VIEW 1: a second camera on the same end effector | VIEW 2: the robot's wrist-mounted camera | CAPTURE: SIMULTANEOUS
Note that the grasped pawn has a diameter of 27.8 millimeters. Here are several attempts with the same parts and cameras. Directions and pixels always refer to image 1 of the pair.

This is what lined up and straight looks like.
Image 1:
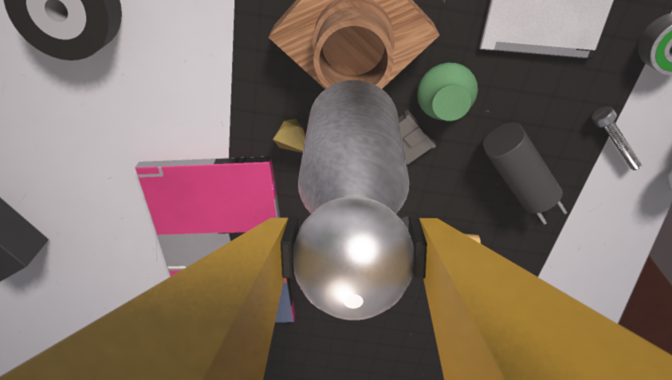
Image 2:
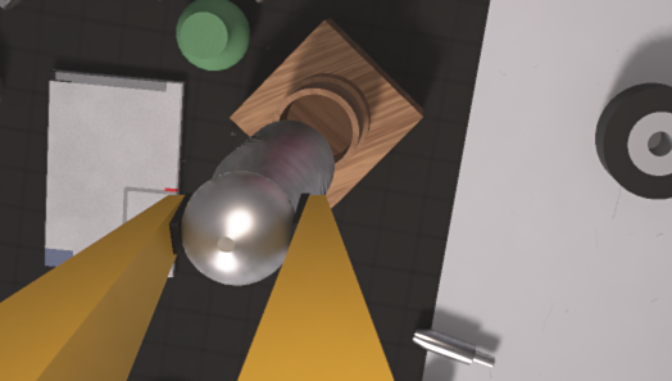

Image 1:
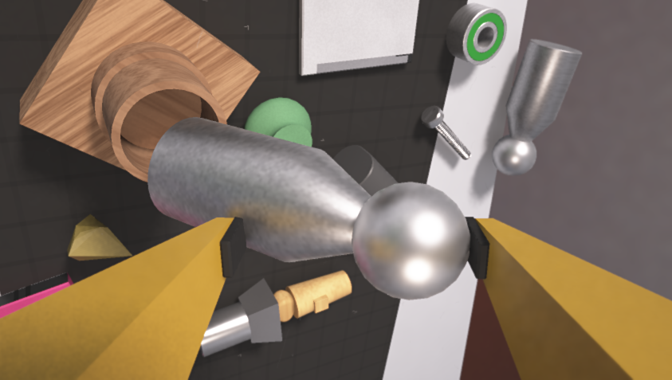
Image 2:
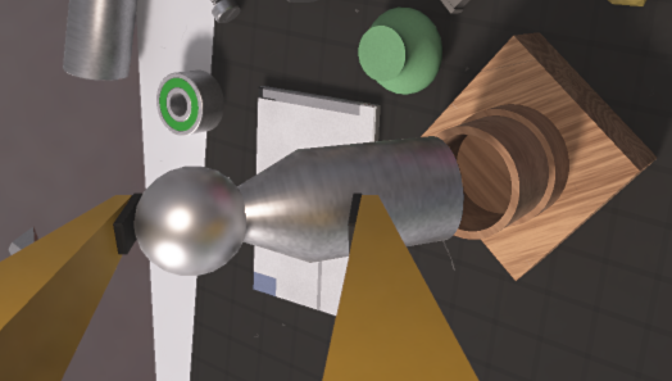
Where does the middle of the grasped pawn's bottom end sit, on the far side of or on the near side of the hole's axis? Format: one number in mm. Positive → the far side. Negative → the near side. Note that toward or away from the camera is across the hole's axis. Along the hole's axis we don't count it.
+2.2
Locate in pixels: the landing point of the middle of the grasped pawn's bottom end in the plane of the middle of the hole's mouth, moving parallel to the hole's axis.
(174, 142)

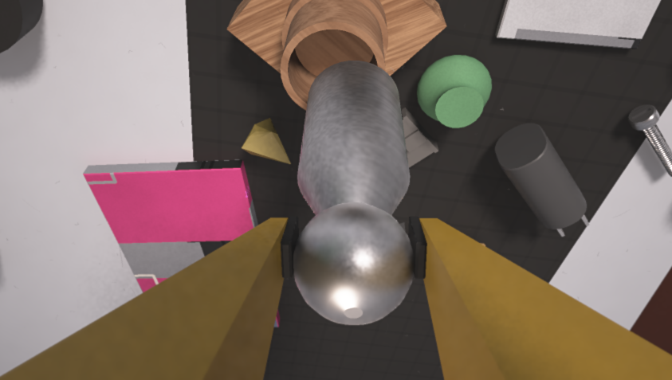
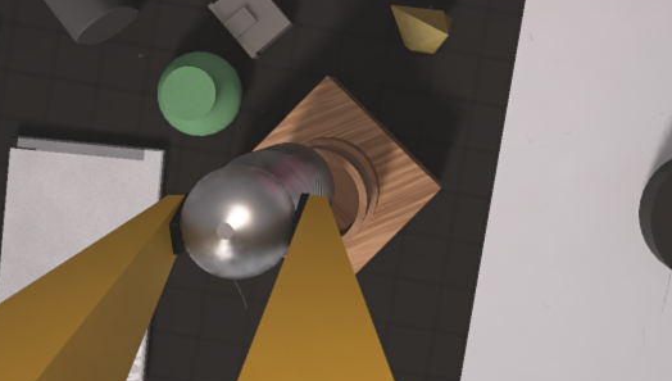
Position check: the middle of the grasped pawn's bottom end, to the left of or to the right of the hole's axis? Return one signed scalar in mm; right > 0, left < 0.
+6.6
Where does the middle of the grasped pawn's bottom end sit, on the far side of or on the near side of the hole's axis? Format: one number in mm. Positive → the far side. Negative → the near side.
+4.8
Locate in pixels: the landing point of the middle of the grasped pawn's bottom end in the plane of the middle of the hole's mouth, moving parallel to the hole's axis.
(353, 87)

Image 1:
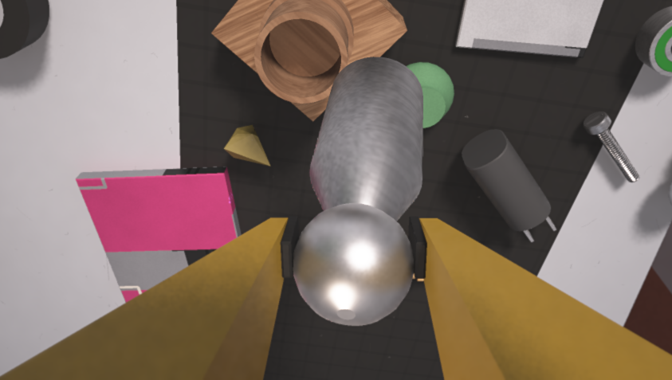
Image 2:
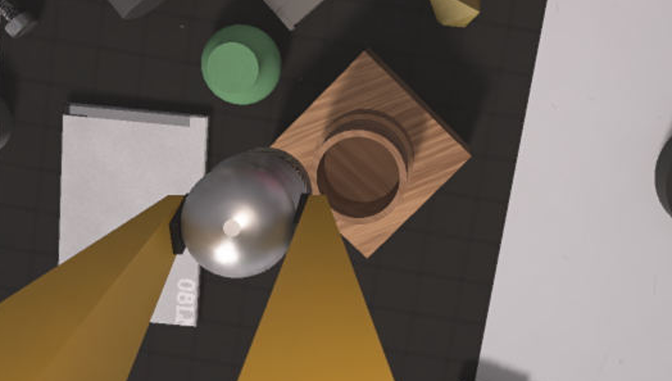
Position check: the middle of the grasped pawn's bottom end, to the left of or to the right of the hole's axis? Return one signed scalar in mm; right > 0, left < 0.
+25.4
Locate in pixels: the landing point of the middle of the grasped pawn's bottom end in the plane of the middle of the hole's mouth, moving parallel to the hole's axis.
(373, 65)

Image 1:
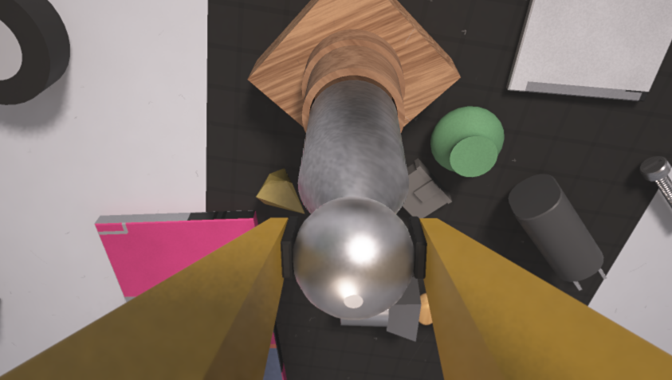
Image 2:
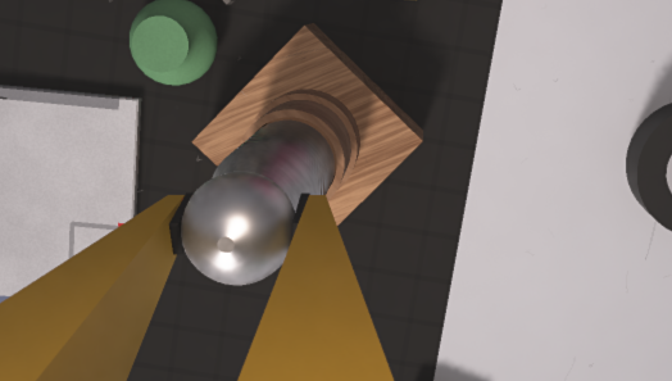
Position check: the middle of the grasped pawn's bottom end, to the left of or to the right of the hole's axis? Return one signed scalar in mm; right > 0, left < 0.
0.0
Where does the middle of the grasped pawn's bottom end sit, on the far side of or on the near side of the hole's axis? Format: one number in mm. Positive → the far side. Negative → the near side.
-0.1
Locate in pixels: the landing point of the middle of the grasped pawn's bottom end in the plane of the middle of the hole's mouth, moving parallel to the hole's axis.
(353, 117)

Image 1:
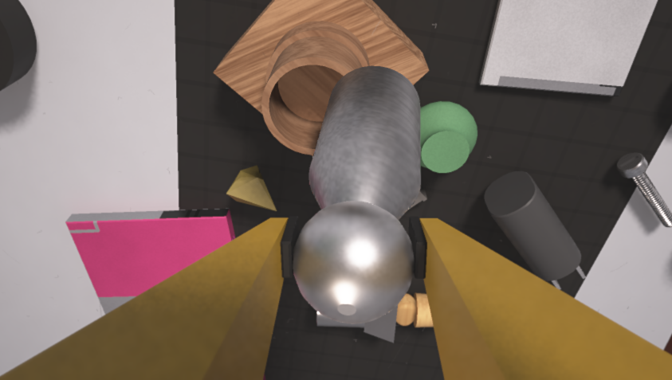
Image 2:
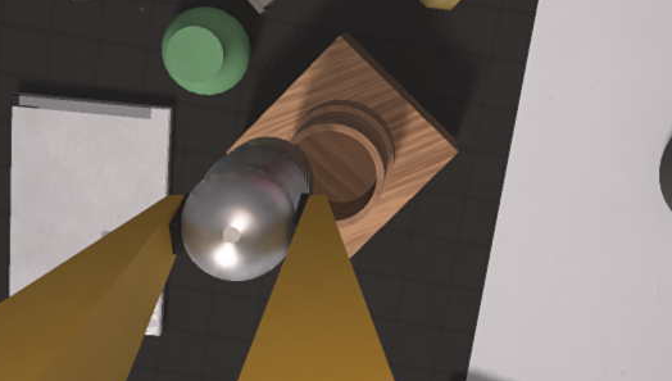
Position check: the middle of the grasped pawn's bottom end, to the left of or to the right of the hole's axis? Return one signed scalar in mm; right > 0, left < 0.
+18.6
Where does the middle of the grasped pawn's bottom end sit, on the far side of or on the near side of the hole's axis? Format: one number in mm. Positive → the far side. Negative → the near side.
-2.1
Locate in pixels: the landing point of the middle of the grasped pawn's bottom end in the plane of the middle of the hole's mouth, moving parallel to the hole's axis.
(374, 104)
